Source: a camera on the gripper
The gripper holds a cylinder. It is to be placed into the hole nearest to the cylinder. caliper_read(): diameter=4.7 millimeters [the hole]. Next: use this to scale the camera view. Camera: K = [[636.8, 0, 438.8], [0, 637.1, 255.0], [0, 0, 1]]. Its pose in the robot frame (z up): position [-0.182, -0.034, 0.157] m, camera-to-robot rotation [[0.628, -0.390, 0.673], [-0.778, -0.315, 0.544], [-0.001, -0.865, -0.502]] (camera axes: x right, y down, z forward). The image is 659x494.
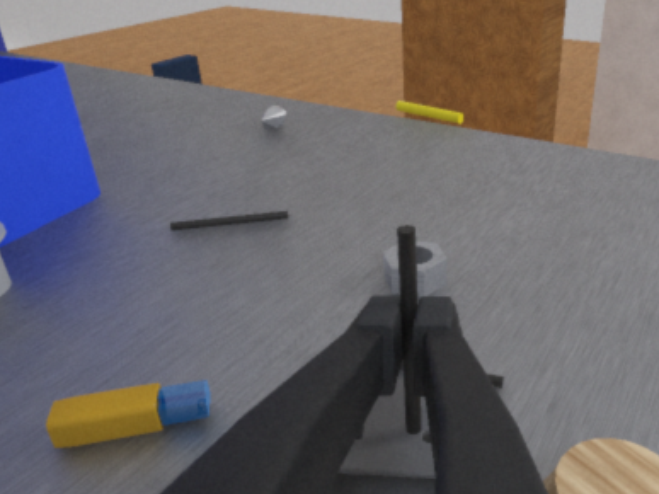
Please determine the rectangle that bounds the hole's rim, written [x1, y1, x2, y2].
[421, 429, 438, 442]
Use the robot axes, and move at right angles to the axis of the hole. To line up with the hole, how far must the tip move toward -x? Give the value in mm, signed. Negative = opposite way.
-1.8
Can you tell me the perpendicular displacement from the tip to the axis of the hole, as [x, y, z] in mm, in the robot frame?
[1.8, -4.3, 0.0]
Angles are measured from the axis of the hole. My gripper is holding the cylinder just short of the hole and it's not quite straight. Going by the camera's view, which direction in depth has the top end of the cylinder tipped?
Away from the camera
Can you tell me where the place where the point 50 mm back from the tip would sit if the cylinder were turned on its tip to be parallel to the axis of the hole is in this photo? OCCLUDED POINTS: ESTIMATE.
(409, 272)
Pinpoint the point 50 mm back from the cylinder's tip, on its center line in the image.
(407, 268)
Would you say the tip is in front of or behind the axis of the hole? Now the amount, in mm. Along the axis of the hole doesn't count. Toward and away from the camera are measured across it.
Behind, 1.5 mm
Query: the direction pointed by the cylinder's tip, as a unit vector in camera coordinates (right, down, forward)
[0.01, 0.88, 0.47]
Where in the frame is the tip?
(413, 429)
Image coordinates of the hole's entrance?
(429, 435)
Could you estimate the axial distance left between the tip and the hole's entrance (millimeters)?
1.3 mm
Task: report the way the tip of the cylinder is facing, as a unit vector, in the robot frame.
[-0.03, -0.03, -1.00]
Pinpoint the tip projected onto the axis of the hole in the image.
(429, 432)
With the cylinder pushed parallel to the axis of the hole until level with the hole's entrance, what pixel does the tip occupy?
(413, 432)
